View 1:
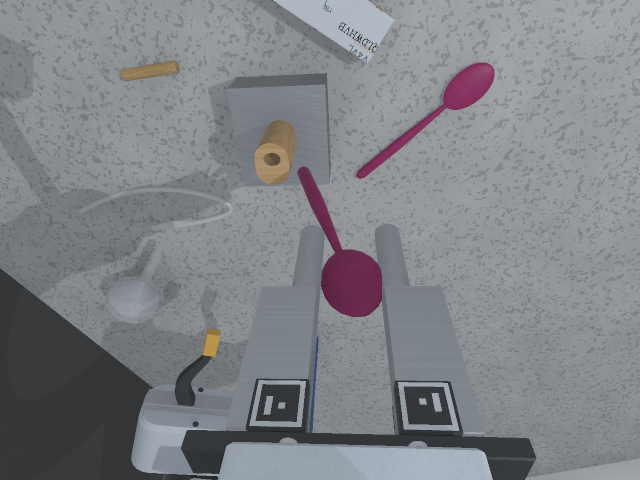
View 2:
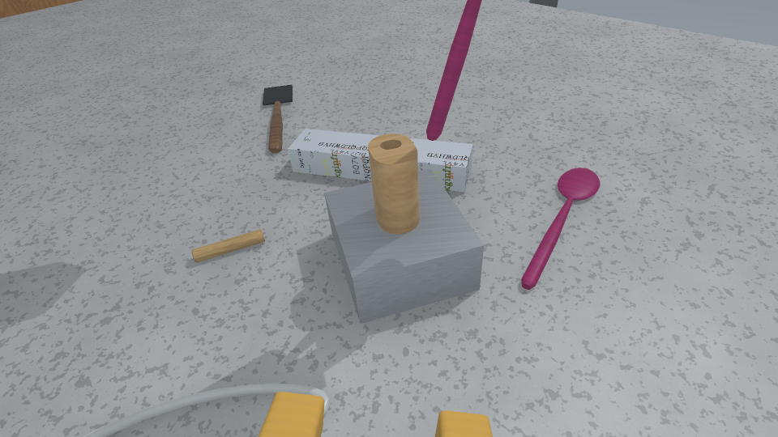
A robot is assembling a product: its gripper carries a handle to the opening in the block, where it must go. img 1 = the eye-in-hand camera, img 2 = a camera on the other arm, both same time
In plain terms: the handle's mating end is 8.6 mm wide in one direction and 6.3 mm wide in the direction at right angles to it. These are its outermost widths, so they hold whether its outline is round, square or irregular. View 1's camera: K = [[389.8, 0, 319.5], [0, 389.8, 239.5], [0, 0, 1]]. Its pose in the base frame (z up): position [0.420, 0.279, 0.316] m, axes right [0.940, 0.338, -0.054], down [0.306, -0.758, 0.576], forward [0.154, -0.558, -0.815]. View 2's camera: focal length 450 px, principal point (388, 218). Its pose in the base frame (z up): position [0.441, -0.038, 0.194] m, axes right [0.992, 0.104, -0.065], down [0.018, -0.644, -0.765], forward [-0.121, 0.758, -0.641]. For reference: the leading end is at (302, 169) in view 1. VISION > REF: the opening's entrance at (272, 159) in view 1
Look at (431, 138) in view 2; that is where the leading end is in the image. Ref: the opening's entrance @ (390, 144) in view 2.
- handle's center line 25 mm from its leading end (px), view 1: (310, 187)
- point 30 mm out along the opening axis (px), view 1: (264, 179)
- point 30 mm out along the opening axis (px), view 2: (386, 89)
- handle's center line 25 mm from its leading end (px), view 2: (445, 92)
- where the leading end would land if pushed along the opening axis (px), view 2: (431, 142)
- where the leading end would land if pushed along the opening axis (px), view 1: (302, 167)
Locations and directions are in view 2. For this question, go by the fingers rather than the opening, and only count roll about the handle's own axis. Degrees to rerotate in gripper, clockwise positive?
+15.1°
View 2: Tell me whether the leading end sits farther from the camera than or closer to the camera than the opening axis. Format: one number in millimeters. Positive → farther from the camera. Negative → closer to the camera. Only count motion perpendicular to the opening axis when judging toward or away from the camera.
-0.2
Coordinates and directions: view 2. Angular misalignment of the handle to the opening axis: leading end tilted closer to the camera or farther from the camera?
closer
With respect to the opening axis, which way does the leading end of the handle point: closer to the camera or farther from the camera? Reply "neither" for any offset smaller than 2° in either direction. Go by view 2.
closer
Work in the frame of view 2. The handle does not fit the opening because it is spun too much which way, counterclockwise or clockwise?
counterclockwise
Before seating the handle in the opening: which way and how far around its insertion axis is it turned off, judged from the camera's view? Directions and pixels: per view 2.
counterclockwise 15.4°
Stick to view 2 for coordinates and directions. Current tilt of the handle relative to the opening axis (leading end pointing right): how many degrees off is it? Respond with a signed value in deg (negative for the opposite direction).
-16.2
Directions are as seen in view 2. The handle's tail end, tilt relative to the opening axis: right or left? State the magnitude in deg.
16.2° right
